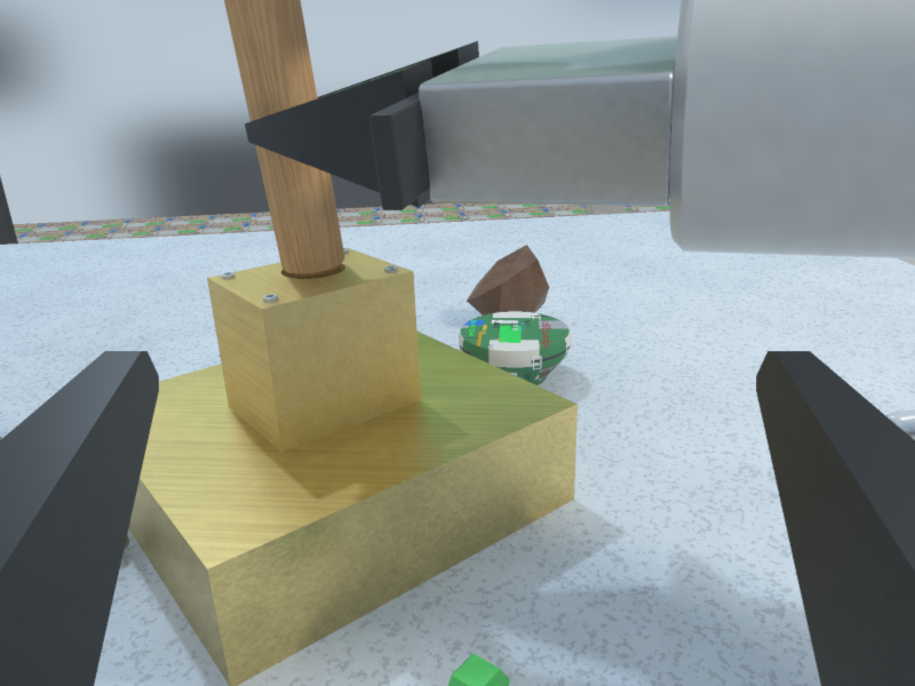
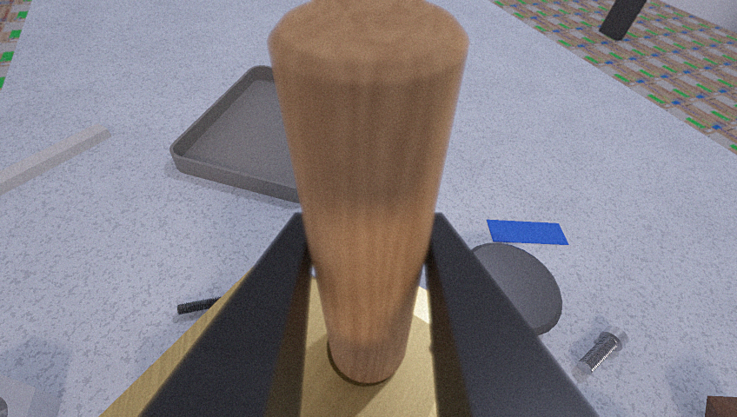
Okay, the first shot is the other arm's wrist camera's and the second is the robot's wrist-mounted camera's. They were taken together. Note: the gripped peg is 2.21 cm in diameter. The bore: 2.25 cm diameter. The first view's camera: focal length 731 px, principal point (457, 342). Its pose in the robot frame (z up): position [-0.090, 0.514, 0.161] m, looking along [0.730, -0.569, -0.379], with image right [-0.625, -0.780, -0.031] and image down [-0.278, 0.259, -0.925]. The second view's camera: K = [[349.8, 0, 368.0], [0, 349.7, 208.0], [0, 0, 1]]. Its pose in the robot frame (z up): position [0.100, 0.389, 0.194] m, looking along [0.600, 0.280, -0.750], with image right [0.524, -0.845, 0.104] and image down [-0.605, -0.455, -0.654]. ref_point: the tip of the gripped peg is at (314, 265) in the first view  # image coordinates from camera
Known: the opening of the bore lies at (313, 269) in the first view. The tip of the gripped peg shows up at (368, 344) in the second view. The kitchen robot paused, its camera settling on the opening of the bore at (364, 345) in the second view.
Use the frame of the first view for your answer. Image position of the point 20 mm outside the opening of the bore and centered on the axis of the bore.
(307, 212)

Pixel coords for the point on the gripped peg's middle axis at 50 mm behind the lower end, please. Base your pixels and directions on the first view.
(285, 120)

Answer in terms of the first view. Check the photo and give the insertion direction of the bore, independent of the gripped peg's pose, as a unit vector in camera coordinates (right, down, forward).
[0.03, 0.92, 0.38]

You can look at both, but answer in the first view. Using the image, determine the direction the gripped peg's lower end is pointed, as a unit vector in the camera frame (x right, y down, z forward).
[0.09, 0.88, 0.46]

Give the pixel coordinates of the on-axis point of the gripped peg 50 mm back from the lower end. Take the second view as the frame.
(368, 240)

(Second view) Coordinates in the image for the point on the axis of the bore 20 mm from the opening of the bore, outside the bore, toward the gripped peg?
(372, 317)

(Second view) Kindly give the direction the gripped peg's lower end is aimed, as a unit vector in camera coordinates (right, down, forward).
[0.00, 0.68, 0.73]

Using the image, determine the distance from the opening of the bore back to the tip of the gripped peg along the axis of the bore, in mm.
1 mm

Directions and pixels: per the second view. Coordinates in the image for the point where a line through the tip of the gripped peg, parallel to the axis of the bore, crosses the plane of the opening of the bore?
(368, 345)

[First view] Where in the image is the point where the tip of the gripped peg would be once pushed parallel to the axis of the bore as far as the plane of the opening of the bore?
(314, 268)

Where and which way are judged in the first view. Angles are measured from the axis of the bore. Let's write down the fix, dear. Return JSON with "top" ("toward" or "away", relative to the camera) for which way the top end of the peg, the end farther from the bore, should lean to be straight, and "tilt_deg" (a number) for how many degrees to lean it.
{"top": "away", "tilt_deg": 4}

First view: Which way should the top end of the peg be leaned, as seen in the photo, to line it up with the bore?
Right

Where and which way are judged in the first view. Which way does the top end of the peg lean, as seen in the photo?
Left

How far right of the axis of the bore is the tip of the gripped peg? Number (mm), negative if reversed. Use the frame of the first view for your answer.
0

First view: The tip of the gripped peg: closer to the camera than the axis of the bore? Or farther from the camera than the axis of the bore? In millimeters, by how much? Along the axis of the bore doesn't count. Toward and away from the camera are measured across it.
farther, 1 mm
